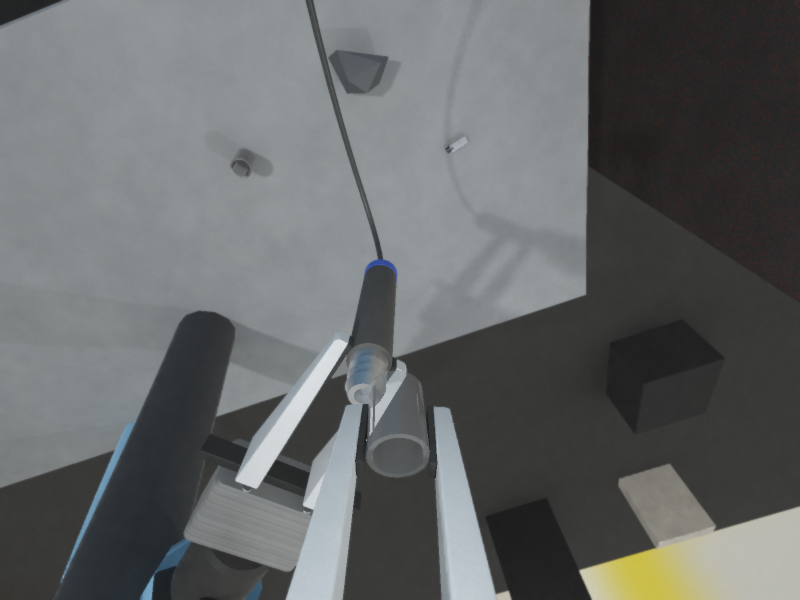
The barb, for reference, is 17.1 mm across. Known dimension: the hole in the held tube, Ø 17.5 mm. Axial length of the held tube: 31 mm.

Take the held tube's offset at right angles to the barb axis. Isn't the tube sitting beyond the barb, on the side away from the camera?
No
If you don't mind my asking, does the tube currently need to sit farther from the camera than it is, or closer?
farther
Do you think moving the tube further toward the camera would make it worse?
Yes
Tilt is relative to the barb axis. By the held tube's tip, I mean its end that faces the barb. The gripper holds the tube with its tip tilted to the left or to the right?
The tip is tilted to the left.
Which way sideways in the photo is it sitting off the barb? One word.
right
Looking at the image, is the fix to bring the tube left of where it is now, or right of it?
The fix is to bring it left.
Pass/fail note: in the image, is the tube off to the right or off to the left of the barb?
Off to the right
